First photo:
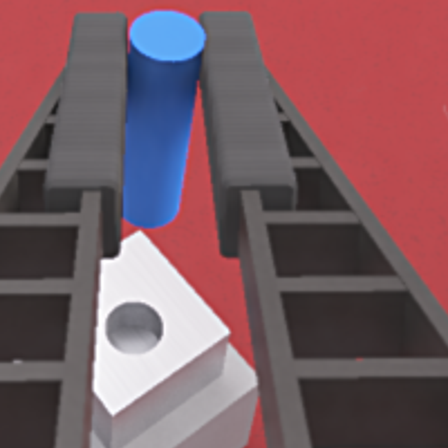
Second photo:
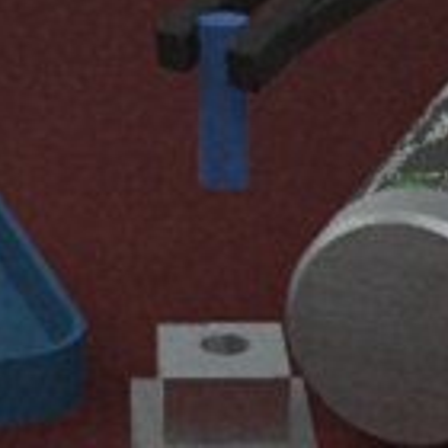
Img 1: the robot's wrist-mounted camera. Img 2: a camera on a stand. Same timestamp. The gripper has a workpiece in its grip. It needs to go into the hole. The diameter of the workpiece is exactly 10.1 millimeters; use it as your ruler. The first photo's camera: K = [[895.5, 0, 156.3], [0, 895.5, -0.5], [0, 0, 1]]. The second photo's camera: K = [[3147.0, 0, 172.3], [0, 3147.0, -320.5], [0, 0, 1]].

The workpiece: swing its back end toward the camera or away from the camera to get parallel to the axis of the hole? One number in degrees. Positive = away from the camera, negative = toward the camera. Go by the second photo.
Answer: -1.7
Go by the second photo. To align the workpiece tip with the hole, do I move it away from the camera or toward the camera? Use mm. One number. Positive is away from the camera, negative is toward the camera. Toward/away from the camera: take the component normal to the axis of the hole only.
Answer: -0.9
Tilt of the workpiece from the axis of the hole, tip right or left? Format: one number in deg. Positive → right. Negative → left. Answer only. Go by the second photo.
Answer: 1.1
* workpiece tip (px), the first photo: [147, 202]
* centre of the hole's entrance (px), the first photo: [133, 327]
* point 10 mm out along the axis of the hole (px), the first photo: [135, 296]
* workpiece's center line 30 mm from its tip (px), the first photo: [164, 64]
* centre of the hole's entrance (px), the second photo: [225, 344]
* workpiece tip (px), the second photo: [224, 181]
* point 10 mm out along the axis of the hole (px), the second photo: [225, 300]
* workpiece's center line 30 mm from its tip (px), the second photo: [223, 44]
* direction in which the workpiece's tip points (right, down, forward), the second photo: [0.01, 0.99, 0.17]
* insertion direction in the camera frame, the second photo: [-0.01, 0.98, 0.20]
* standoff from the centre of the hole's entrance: 36.5 mm
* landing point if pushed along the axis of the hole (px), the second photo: [222, 342]
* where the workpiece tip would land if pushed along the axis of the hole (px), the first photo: [139, 329]
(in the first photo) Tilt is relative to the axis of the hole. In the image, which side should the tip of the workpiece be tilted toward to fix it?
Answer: Right
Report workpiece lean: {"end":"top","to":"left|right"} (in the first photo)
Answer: {"end":"top","to":"right"}
